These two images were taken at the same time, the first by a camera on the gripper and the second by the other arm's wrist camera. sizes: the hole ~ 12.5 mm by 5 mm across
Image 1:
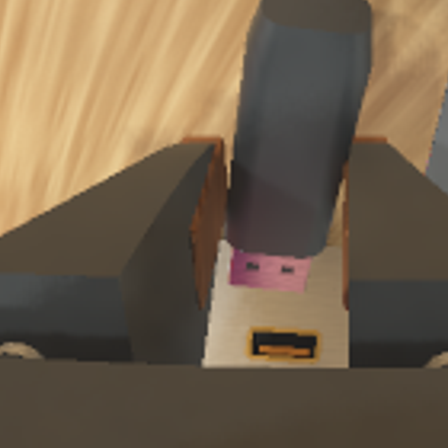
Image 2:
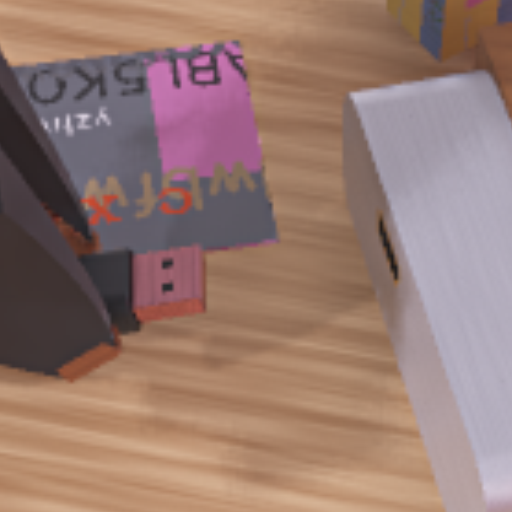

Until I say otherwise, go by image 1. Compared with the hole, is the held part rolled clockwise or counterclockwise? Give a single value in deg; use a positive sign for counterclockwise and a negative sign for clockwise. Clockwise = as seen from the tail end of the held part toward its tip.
4

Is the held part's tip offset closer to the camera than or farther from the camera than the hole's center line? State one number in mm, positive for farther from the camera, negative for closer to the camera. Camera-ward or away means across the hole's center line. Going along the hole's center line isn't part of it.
-1

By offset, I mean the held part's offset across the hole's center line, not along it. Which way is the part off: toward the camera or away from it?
Toward the camera, 1 mm.

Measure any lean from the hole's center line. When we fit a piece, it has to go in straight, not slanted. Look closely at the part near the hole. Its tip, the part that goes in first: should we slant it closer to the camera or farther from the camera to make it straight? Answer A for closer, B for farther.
B

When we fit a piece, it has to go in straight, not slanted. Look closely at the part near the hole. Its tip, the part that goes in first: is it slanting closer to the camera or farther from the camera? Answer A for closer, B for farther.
A

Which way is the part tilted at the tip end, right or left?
Left

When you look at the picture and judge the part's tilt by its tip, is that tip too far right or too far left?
The tip is too far left.

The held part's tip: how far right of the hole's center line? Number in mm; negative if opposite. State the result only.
0
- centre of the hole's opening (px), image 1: (283, 344)
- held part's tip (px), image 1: (266, 278)
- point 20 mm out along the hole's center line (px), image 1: (274, 304)
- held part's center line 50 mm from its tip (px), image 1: (313, 26)
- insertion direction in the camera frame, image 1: [0.01, 0.54, 0.84]
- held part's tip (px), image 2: (203, 278)
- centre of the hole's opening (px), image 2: (388, 247)
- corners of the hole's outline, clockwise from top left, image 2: (379, 212), (398, 266), (396, 283), (378, 229)
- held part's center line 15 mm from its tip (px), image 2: (119, 291)
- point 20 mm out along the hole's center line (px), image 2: (278, 268)
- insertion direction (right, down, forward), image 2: [0.97, -0.18, 0.18]
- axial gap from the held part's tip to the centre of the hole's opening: 33 mm
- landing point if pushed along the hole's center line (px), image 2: (388, 243)
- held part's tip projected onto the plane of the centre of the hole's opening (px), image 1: (283, 351)

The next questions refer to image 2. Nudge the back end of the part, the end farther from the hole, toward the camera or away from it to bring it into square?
Toward the camera
